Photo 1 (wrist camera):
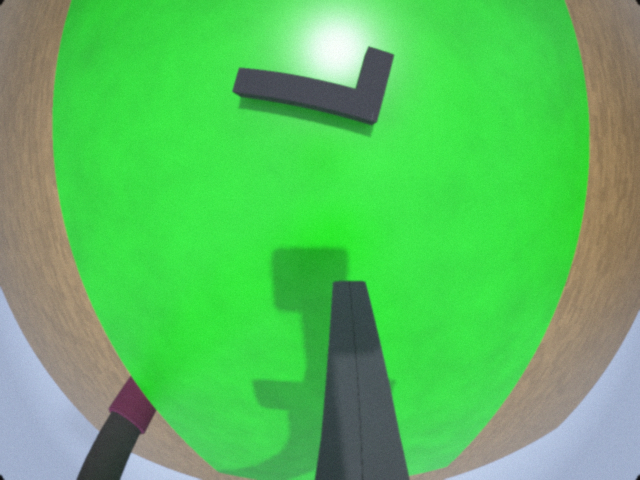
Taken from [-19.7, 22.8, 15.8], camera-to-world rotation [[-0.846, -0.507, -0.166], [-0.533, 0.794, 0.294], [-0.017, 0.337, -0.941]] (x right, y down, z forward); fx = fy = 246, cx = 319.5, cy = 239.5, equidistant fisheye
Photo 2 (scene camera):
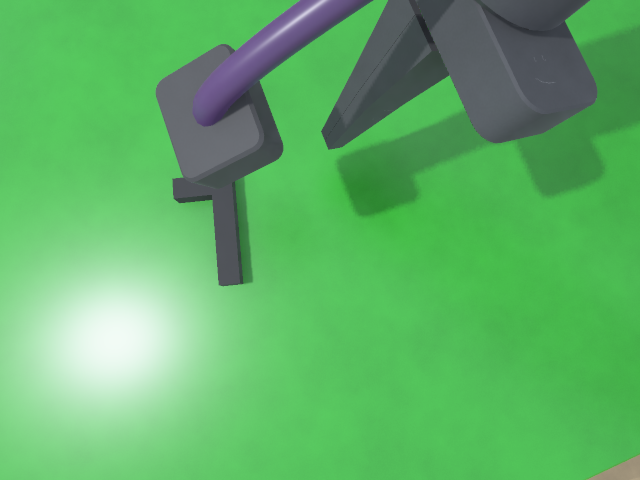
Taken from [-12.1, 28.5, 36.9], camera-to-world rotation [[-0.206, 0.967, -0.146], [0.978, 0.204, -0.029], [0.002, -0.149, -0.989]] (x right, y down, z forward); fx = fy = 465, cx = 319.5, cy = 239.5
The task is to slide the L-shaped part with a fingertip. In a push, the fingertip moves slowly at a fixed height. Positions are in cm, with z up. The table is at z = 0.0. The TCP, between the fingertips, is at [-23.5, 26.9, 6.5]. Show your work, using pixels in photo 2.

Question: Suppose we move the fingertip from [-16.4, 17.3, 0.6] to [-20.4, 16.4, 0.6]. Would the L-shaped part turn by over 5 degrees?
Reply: Center of mass: [218, 219]
Path: [192, 227] to [194, 177]
Looking along the push, its line passes 2.1 cm left of the center of mass.
Pushing on the left turns it clockwise.
Answer: Yes.
